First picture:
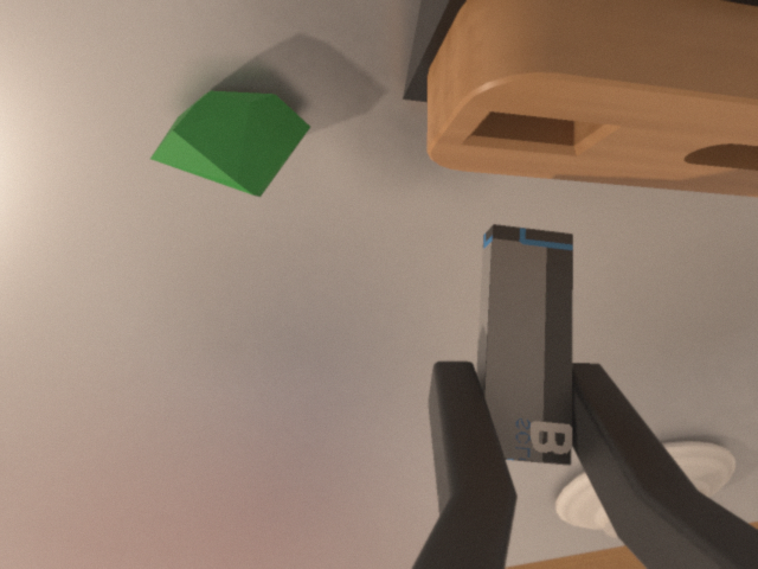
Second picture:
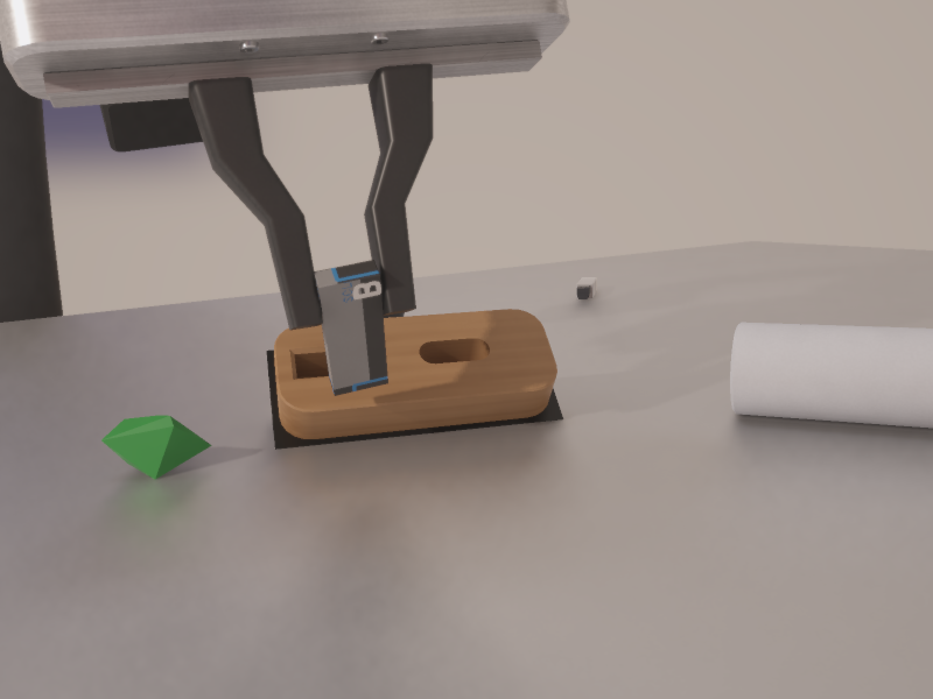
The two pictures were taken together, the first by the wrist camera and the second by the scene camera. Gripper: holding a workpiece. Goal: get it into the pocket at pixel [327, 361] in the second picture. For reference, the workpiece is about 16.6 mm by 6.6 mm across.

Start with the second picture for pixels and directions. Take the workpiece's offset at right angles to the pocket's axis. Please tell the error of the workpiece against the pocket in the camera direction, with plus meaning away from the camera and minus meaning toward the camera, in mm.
-18 mm
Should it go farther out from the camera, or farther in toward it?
Farther out from the camera, 18 mm.
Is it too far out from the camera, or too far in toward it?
Too far in toward the camera, 18 mm.
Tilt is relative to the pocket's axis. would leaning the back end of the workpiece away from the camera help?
no
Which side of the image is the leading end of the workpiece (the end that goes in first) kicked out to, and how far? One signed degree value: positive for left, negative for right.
-5.9°
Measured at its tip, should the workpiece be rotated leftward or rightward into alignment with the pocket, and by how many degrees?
Leftward, 5.9°
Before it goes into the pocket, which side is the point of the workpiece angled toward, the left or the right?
It's angled toward the right.
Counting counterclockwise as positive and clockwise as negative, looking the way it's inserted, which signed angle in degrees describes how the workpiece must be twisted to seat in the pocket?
-6.3°
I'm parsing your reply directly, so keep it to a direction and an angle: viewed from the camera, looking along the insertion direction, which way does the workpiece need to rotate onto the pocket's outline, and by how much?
clockwise 6.3°
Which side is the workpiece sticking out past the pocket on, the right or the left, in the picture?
right
